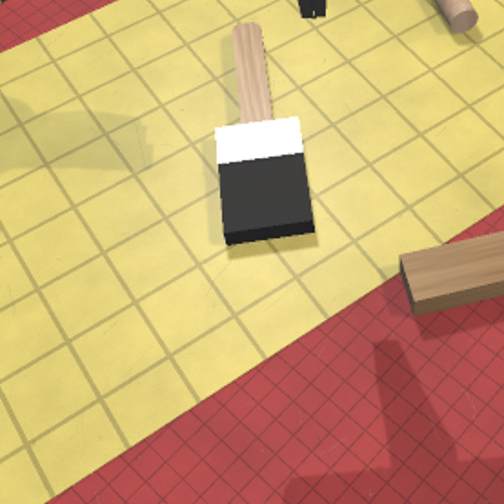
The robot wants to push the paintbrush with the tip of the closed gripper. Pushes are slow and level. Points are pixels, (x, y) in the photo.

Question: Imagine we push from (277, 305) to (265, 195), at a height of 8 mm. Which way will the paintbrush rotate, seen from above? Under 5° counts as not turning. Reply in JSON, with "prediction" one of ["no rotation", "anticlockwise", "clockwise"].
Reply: {"prediction": "no rotation"}
